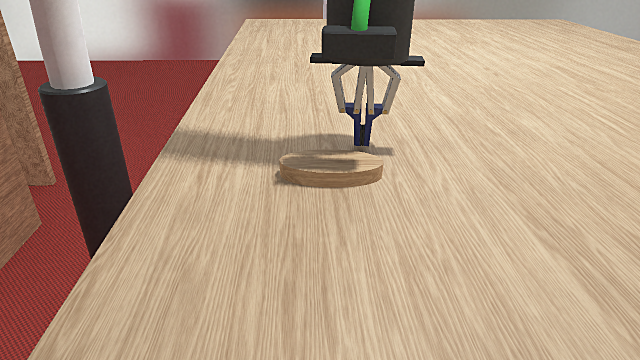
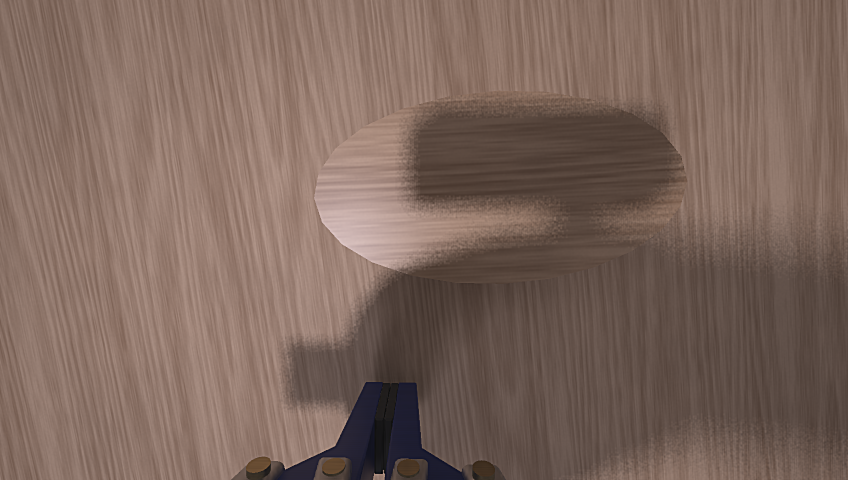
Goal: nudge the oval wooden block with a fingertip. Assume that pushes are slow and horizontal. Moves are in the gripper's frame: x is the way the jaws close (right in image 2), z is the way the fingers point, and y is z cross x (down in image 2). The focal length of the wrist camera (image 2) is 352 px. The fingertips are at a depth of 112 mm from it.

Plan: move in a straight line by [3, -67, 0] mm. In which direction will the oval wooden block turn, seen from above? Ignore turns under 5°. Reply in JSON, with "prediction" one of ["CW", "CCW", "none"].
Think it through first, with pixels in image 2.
The push goes from [390, 406] to [400, 193].
In image 2, it goes mostly up.
The center of mass is at [494, 191].
The push's line passes left of the center of mass.
Pushing up, left of the center of mass, turns it clockwise.
Answer: {"prediction": "CW"}

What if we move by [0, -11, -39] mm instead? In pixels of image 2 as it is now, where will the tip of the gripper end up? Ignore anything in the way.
[373, 457]

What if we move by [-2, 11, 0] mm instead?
[382, 439]
